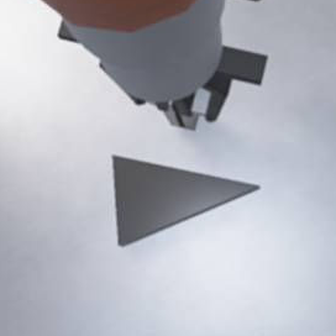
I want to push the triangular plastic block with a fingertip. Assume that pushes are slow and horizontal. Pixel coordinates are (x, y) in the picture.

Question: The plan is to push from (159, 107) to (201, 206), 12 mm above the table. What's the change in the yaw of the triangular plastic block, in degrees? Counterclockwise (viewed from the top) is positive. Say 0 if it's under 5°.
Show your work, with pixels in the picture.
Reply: In the picture, it goes mostly down.
The center of mass is at (165, 196).
The push's line passes right of the center of mass.
Pushing down, right of the center of mass, turns it clockwise.
Answer: -33
